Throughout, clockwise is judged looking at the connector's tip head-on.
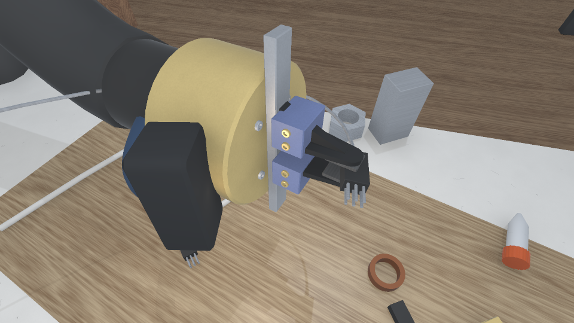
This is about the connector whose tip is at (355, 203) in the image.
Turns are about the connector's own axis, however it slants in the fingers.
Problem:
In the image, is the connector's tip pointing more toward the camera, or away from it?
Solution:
toward
